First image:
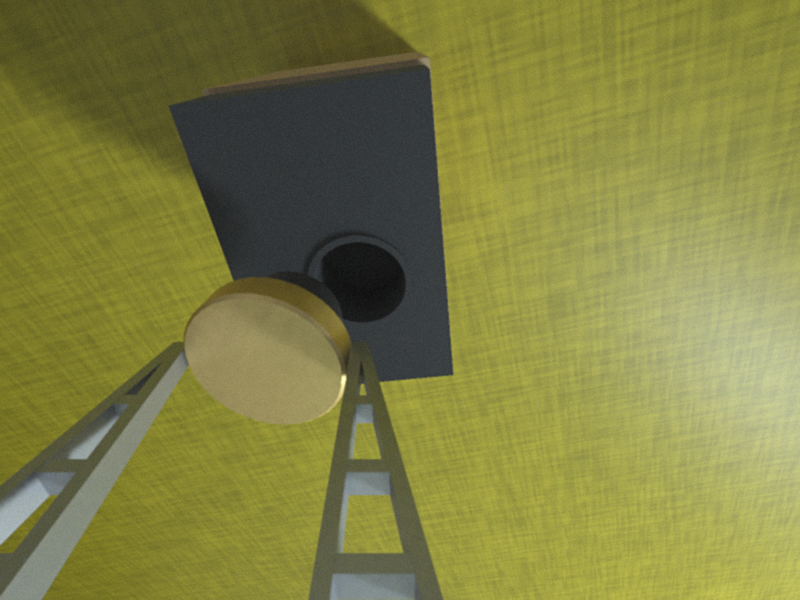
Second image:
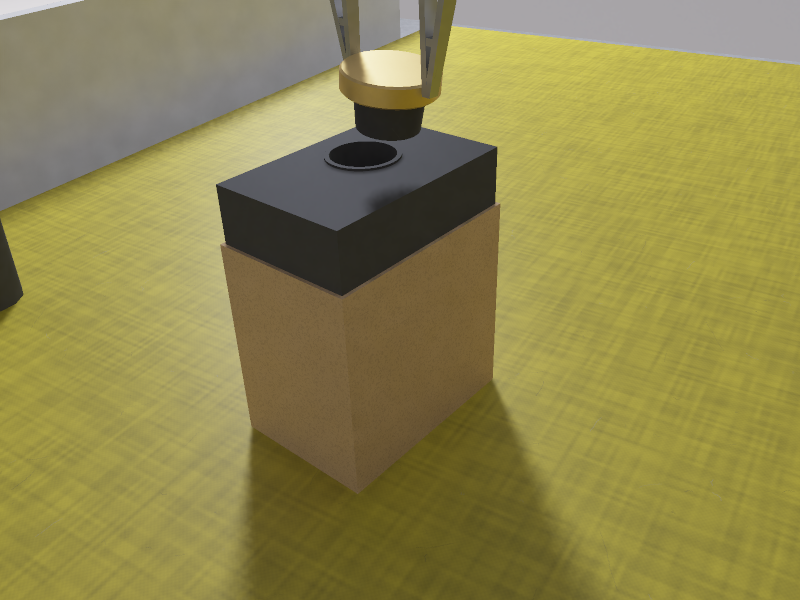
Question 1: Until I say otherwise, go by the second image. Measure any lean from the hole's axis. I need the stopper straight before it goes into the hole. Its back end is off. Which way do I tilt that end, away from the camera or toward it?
Away from the camera.

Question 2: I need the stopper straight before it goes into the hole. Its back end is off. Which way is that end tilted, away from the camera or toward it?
Toward the camera.

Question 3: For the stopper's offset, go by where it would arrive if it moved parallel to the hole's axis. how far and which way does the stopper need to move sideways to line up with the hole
12.9 mm left

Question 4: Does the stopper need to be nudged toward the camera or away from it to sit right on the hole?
Away from it

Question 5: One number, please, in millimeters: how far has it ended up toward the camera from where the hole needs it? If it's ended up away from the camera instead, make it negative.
+15.2 mm

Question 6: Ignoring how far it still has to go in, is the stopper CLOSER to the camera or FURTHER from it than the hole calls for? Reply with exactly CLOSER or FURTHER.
CLOSER

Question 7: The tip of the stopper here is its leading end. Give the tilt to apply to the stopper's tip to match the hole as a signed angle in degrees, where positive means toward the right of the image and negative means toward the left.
+5°

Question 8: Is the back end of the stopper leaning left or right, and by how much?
Right, 5°

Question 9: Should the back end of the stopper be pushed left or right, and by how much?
Left, 5°
